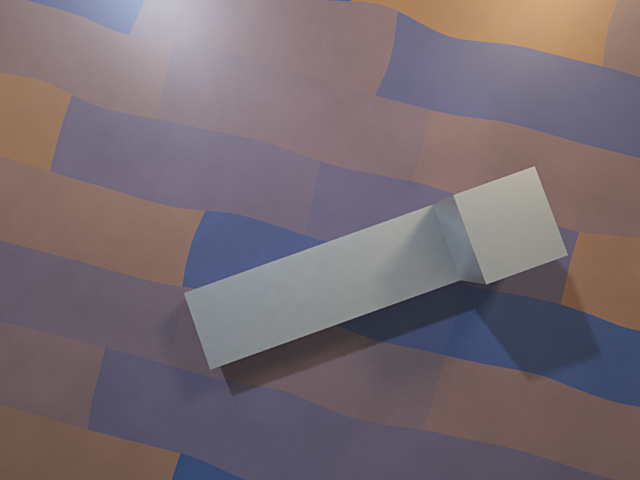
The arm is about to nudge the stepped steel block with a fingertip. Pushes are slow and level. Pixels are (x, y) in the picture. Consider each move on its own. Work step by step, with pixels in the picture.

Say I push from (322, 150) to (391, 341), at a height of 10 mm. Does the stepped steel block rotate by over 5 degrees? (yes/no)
Center of mass: (395, 260)
Looking along the push, its line passes 15 mm right of the center of mass.
Pushing on the right turns it counterclockwise.
Answer: yes

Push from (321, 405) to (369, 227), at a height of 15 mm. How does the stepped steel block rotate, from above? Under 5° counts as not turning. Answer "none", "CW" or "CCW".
Center of mass: (395, 260)
Looking along the push, its line passes 17 mm left of the center of mass.
Pushing on the left turns it clockwise.
Answer: CW

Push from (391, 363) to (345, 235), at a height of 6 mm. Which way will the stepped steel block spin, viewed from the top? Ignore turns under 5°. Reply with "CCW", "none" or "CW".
Center of mass: (395, 260)
Looking along the push, its line passes 19 mm left of the center of mass.
Pushing on the left turns it clockwise.
Answer: CW
